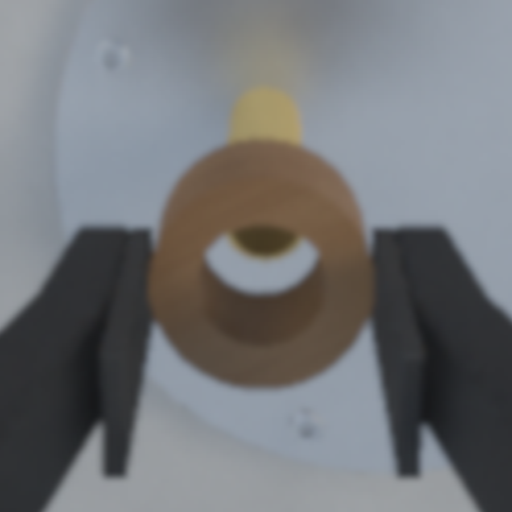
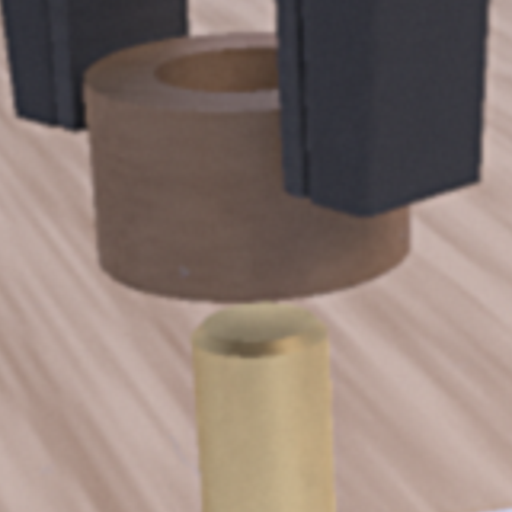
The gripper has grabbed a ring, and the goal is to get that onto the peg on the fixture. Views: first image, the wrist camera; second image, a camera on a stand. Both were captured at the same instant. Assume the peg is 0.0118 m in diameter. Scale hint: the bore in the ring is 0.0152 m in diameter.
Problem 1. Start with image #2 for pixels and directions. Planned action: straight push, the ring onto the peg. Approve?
Yes. It's lined up and straight, so push it straight on.
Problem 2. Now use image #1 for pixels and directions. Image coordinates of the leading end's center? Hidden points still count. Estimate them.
(261, 236)
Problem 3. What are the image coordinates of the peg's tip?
(265, 222)
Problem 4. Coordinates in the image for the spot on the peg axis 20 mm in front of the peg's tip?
(265, 282)
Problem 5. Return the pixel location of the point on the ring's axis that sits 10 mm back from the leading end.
(261, 266)
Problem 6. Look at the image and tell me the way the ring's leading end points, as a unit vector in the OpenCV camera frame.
[0.00, -0.19, 0.98]
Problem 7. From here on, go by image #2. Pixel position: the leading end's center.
(255, 252)
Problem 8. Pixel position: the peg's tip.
(258, 322)
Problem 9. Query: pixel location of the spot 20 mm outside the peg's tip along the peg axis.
(247, 94)
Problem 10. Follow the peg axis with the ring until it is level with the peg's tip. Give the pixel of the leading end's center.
(258, 319)
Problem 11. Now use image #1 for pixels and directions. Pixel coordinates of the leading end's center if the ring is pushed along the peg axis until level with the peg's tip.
(261, 219)
